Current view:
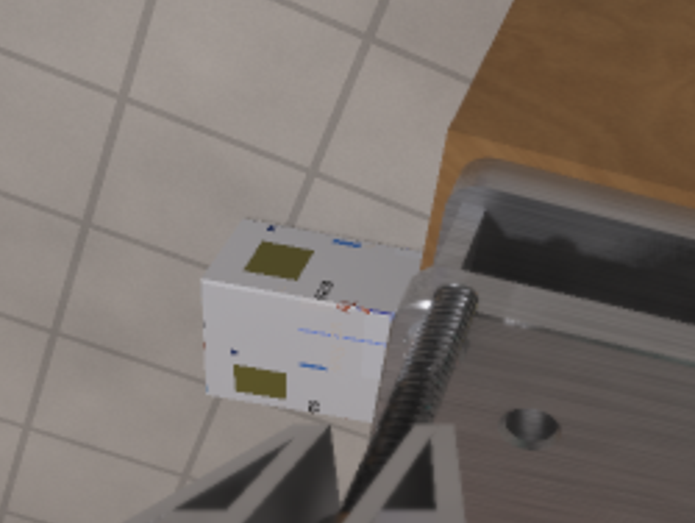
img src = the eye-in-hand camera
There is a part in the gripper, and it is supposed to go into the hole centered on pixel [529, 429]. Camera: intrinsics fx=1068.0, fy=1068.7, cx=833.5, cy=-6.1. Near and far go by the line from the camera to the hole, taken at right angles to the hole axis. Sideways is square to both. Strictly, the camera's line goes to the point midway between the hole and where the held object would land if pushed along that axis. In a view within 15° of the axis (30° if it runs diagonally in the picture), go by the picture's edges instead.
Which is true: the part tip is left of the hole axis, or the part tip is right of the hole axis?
Left

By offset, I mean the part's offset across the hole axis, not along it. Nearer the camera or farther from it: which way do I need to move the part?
Farther from it.
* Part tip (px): (457, 296)
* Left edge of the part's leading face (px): (435, 291)
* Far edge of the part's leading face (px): (452, 311)
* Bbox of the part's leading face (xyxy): [435, 280, 479, 312]
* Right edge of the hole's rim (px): (554, 435)
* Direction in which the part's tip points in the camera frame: [0.00, -0.50, 0.86]
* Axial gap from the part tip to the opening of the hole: 0 mm
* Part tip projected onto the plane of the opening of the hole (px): (457, 295)
